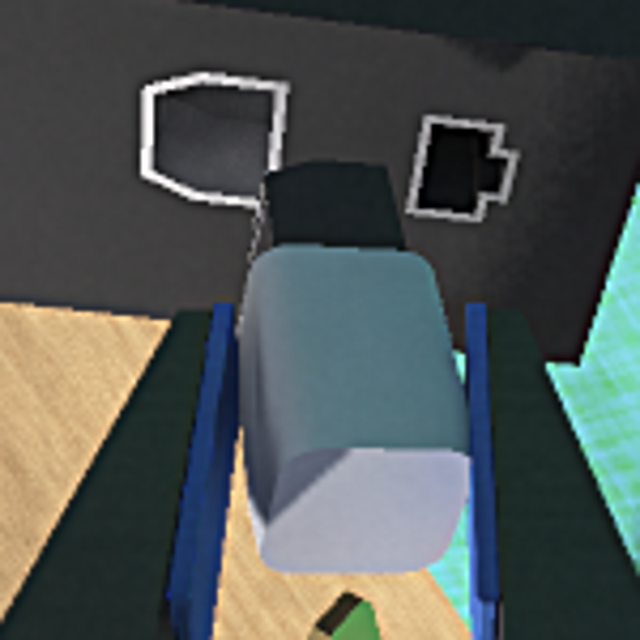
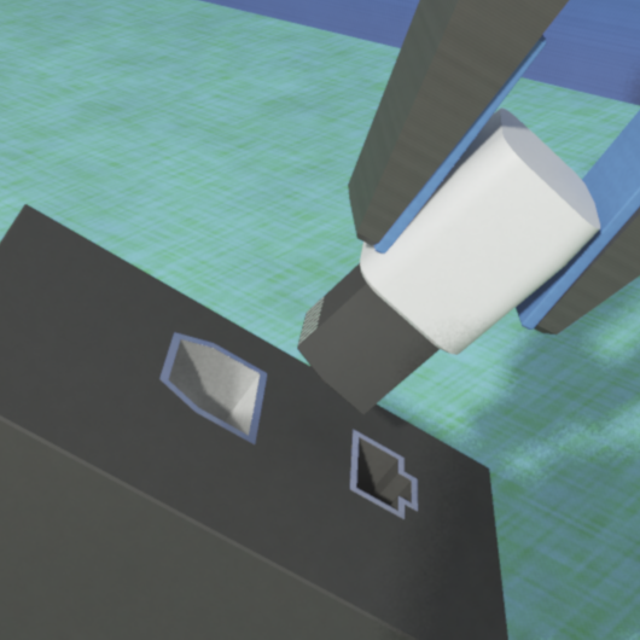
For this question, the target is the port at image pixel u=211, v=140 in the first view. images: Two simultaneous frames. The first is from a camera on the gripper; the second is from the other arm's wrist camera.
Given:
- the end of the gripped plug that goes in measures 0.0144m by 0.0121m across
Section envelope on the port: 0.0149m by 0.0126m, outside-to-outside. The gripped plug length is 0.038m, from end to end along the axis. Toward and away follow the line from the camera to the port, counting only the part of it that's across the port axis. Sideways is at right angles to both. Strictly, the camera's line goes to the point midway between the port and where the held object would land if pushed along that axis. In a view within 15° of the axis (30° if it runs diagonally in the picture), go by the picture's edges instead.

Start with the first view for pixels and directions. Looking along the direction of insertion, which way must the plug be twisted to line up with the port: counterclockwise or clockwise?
counterclockwise

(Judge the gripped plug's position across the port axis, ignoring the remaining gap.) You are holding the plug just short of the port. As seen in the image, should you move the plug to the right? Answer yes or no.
No

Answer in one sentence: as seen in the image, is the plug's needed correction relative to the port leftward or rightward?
Its needed correction is leftward.

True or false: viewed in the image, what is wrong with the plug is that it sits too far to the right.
True

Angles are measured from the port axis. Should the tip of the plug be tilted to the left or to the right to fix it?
The tip should be tilted to the right.

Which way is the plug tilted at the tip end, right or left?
Left
